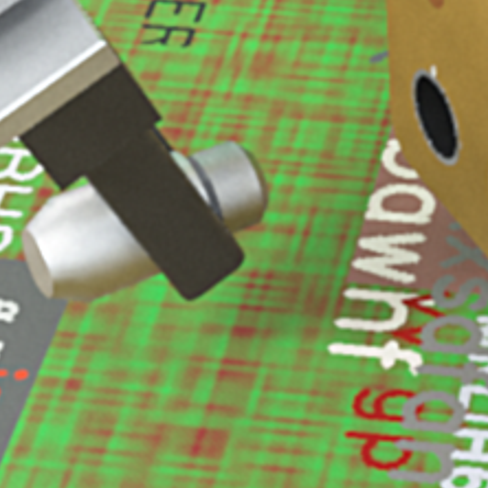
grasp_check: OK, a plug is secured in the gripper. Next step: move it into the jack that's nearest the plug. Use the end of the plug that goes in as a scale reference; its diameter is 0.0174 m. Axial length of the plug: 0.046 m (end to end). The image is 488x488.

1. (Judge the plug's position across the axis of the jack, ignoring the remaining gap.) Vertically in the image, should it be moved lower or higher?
Lower

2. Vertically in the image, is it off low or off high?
High

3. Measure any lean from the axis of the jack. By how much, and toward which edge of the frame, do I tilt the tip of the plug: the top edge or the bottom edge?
2° toward the bottom edge

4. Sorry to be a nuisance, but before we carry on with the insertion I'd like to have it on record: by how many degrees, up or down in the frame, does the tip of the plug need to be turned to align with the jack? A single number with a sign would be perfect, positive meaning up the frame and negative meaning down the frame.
-2°
